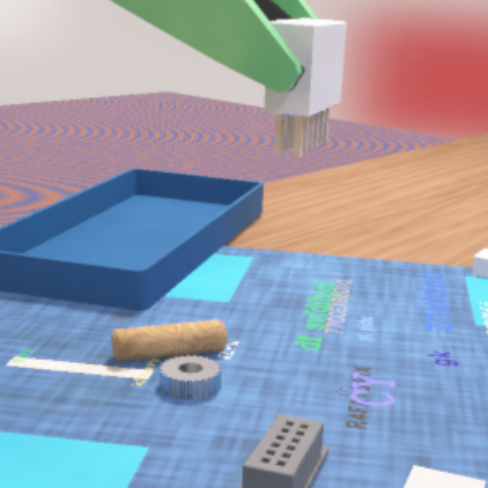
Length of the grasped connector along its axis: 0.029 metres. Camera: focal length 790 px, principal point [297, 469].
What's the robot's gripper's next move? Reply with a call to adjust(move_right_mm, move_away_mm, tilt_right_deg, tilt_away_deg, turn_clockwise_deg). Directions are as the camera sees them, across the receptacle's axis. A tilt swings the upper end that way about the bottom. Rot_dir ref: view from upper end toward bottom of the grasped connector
adjust(-0.2, -0.3, 0, 0, 0)
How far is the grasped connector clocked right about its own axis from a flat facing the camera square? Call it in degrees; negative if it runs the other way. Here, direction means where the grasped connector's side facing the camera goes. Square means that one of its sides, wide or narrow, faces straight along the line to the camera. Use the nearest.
-16
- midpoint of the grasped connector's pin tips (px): [302, 147]
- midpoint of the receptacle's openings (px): [285, 442]
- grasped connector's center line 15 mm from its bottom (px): [305, 83]
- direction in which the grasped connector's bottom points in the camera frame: [-0.06, 0.85, 0.52]
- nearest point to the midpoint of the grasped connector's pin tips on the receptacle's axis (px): [301, 147]
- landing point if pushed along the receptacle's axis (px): [286, 442]
